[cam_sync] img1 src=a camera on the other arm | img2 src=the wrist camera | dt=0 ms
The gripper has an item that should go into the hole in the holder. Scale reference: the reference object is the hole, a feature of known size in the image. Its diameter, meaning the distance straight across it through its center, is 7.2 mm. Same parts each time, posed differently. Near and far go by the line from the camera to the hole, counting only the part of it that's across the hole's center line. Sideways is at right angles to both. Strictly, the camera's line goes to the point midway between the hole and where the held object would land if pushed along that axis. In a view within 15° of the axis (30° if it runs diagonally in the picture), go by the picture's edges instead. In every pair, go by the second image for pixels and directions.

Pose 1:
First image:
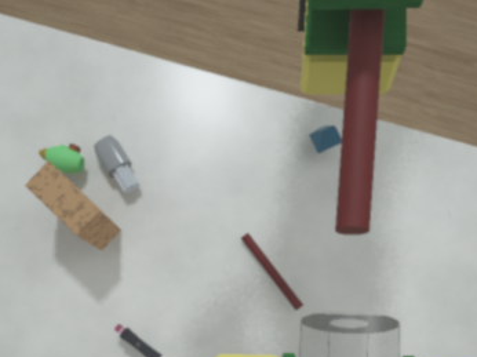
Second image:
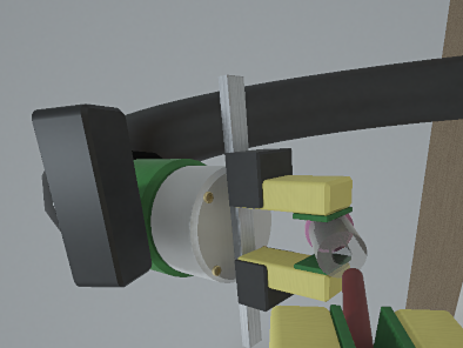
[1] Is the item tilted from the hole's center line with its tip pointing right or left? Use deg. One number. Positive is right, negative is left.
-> +9
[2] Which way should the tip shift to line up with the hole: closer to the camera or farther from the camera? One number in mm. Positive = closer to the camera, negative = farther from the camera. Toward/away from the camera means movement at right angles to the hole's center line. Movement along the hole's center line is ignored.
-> -0.1
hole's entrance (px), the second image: (341, 255)

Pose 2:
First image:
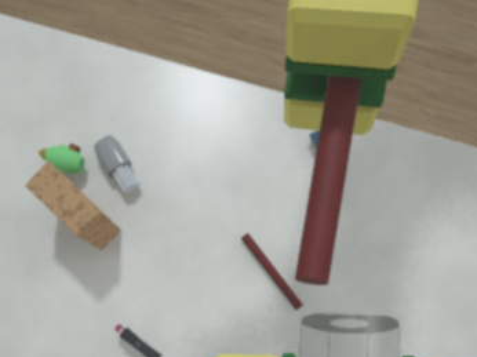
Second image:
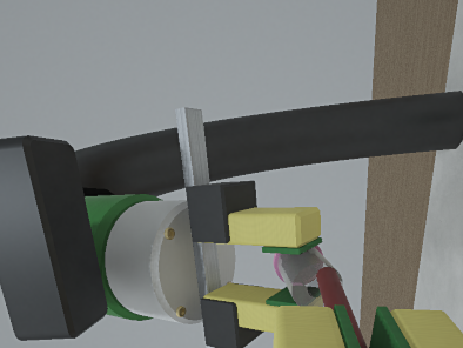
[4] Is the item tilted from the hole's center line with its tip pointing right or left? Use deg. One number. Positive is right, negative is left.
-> +8
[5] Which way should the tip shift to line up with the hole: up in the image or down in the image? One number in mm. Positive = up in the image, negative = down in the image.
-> -7.4
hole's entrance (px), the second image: (317, 288)
